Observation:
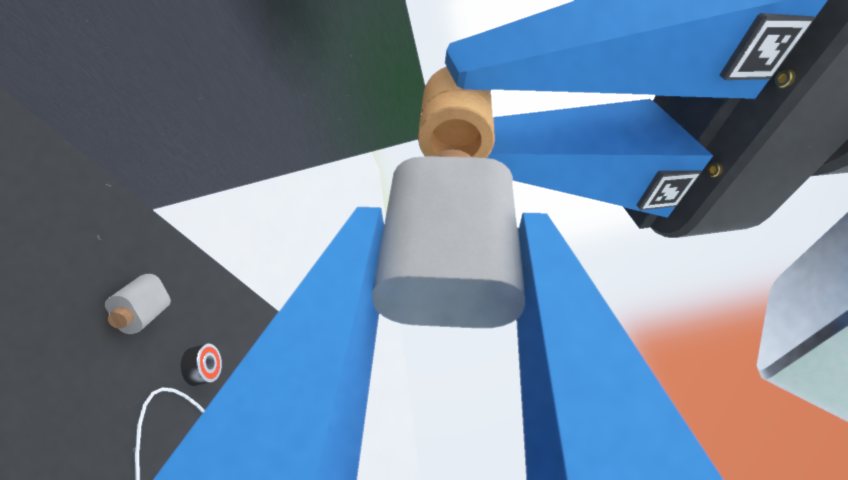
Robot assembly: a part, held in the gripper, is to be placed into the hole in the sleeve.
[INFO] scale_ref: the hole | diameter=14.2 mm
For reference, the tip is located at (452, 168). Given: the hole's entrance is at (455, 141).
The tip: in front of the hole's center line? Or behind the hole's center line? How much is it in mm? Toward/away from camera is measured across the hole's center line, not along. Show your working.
Tip at (452, 168), hole at (455, 141)
Gap along the axis ≈ 7.3 mm
Pushed straight in, it lands at (453, 152)
Its miss has a component of 10.9 px away from the viewer
Scale that way ≈ 2.91 px/mm
Offset = 10.9 / 2.91 = 3.7 mm
Answer: 3.7 mm behind
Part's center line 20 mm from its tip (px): (450, 222)
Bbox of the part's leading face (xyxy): [429, 149, 476, 186]
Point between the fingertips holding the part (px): (450, 230)
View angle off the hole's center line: 36 degrees
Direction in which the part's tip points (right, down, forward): [0.06, -0.76, 0.65]
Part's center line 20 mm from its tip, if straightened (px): (450, 222)
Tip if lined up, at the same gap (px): (455, 157)
